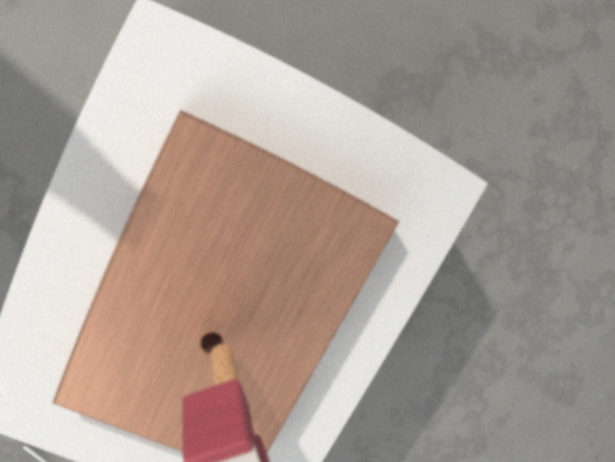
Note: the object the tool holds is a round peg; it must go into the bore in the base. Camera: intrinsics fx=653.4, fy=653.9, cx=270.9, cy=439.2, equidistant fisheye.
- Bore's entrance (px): (212, 343)
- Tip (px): (222, 354)
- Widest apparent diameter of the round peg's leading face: 22 px
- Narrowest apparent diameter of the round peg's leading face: 20 px
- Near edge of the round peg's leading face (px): (220, 344)
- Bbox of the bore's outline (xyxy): [200, 332, 223, 354]
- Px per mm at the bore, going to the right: 3.3
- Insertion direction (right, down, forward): [-0.14, -0.49, 0.86]
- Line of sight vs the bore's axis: 21°
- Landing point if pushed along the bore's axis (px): (220, 343)
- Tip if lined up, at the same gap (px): (214, 355)
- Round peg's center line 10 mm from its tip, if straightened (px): (224, 368)
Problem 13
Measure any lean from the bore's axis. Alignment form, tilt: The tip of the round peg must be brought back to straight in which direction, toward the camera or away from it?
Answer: The tip must be brought back 5° away from the camera.
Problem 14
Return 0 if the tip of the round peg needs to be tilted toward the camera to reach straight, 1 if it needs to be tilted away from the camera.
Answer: 1
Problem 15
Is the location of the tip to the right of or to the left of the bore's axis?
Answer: Right
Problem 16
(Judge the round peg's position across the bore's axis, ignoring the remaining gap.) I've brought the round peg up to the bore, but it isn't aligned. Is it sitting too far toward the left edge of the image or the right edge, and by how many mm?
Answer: The right edge, 2 mm
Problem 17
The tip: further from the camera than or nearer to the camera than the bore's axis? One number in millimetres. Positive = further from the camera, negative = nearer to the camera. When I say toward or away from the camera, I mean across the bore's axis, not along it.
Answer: 0
